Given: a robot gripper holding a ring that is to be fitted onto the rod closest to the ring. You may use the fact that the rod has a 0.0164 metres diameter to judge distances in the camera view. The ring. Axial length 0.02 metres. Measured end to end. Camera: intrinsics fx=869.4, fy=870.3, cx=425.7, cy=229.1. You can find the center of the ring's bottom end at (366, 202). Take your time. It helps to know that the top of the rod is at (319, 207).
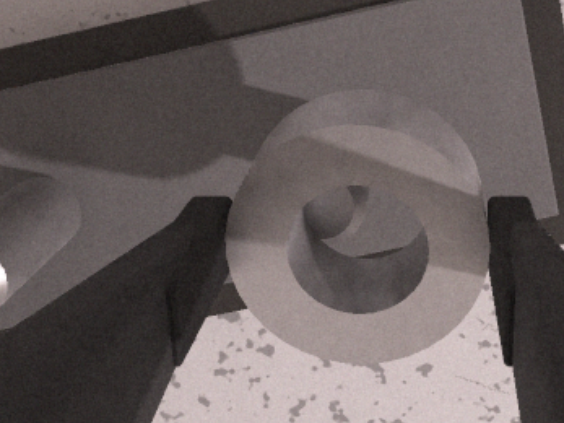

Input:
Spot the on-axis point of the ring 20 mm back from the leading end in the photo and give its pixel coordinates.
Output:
(357, 251)

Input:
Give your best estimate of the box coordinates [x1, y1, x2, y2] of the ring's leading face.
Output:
[249, 88, 482, 304]

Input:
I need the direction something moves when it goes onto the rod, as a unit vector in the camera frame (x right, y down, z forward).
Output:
[0.00, -0.35, 0.94]

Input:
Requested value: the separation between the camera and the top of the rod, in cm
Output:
15.5 cm

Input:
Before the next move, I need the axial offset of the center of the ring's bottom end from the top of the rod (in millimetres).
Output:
1 mm

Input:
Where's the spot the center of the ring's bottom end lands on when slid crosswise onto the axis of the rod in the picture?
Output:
(318, 209)

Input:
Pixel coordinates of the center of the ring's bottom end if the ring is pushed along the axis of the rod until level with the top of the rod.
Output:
(366, 200)

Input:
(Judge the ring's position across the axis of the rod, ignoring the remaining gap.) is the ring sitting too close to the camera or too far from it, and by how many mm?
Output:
too close to the camera, 4 mm

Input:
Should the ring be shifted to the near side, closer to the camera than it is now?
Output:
No

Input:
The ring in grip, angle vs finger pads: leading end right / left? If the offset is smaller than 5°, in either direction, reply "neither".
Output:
neither

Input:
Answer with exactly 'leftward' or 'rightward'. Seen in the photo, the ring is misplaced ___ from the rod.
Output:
rightward
